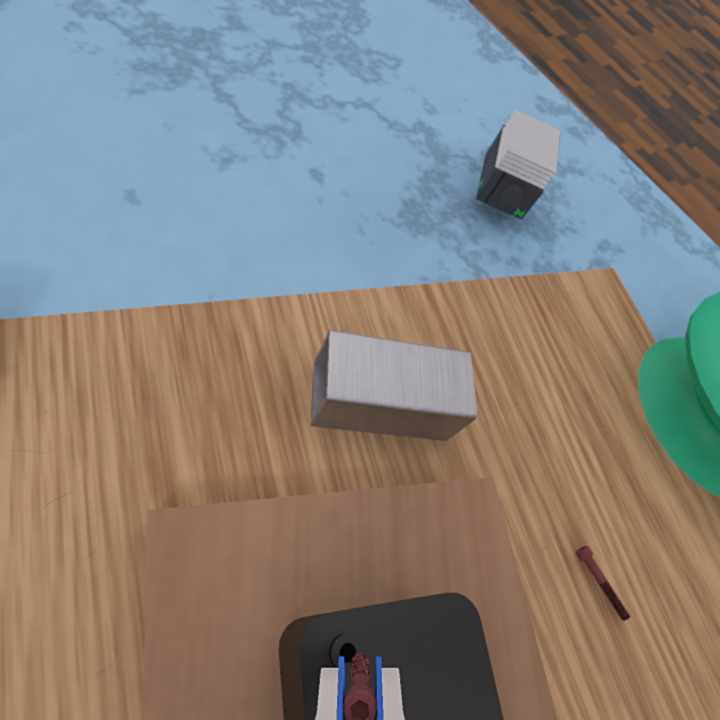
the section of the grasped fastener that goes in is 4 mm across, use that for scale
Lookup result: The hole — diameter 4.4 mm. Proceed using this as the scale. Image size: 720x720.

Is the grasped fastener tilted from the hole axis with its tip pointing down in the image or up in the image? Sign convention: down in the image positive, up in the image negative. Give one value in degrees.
-13.8
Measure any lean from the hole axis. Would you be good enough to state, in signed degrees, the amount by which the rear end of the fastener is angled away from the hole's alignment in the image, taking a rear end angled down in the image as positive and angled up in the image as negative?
+13.8°
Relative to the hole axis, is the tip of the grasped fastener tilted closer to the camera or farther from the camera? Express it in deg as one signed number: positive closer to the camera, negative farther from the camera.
-15.0
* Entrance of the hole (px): [347, 652]
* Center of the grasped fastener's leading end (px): [360, 662]
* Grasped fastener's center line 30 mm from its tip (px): [360, 711]
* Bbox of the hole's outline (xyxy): [339, 642, 356, 662]
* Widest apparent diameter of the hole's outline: 20 px
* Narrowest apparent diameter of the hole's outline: 17 px
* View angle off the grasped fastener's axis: 14.2°
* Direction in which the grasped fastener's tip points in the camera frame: [0.00, 0.28, 0.96]
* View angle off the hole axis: 15.4°
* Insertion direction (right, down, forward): [-0.28, 0.45, 0.85]
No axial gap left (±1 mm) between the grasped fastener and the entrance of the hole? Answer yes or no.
No
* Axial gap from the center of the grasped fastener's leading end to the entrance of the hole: 11 mm
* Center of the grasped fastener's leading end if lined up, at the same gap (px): [360, 654]
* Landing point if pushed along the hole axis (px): [347, 660]
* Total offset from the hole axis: 2 mm
